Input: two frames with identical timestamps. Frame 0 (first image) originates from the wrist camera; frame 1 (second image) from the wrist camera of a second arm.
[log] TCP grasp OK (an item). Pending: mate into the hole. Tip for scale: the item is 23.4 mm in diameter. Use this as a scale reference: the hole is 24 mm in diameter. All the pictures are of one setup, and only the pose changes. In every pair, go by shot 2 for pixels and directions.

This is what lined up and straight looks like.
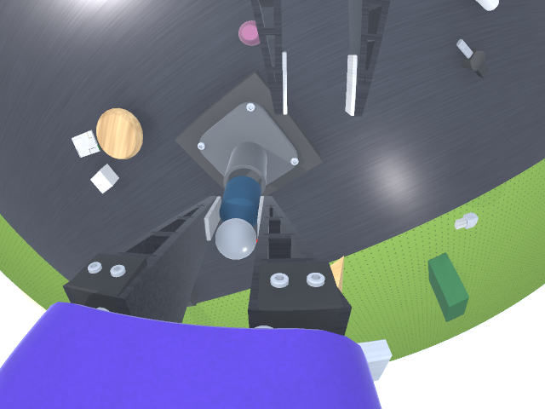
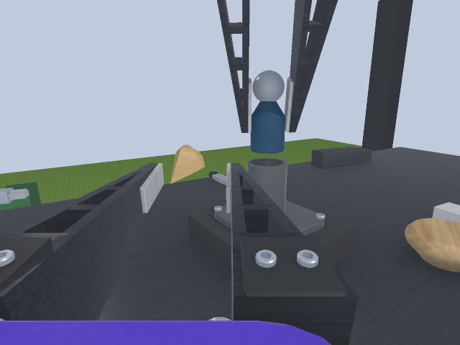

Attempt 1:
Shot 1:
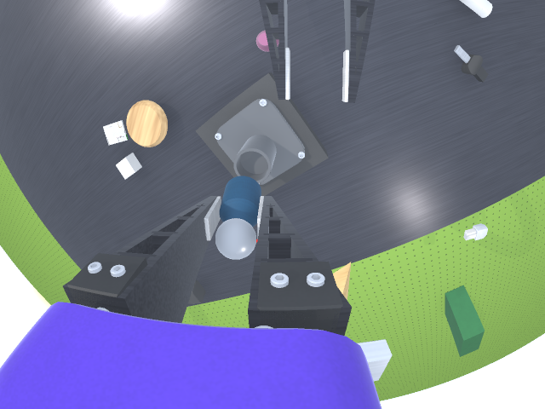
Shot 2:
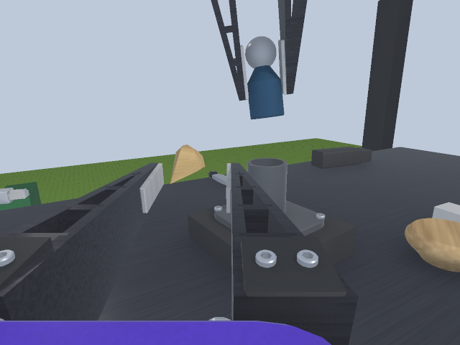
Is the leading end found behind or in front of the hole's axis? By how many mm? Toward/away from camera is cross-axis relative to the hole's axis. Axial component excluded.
Behind, 4 mm
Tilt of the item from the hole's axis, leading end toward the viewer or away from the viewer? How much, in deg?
Toward, 5.7°
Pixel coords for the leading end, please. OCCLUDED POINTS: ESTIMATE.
[267, 117]
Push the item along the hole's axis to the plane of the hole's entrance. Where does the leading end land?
[266, 160]
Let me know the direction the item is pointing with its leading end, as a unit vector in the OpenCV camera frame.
[0.13, 0.98, 0.15]
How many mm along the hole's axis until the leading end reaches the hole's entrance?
31 mm

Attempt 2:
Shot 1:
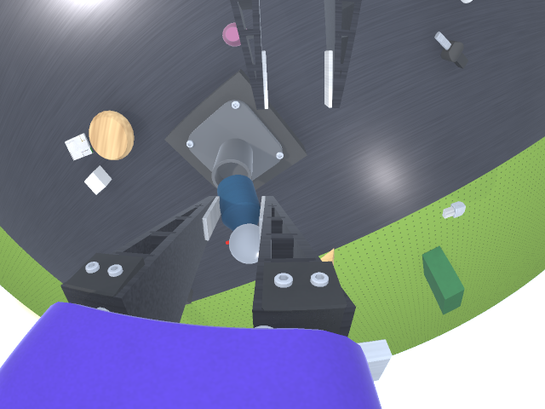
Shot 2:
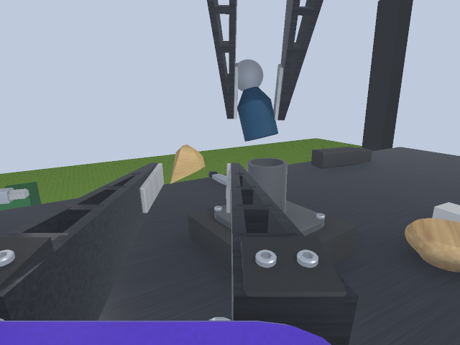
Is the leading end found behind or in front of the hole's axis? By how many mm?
In front, 3 mm
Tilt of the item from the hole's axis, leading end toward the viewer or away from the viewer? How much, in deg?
Toward, 9.6°
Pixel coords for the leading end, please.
[261, 137]
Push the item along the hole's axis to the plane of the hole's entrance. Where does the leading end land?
[261, 163]
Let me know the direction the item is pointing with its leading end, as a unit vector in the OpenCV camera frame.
[0.23, 0.97, 0.07]
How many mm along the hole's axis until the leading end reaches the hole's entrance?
18 mm
